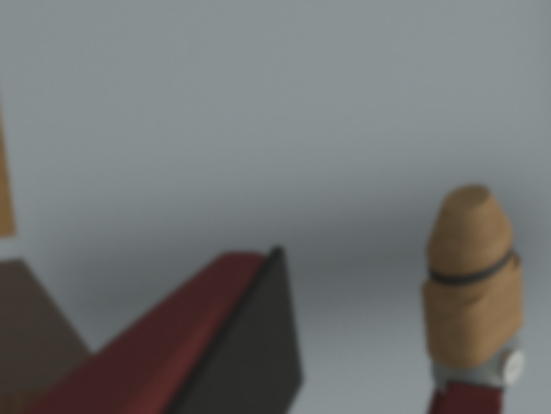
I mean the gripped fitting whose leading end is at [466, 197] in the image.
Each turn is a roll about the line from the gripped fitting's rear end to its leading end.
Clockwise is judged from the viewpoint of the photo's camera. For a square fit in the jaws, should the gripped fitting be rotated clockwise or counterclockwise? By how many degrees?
31.0° counterclockwise
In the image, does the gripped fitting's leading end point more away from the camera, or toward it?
toward
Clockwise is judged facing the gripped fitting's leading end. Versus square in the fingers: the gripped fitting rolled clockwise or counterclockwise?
clockwise
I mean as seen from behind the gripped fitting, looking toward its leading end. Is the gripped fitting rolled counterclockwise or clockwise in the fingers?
counterclockwise
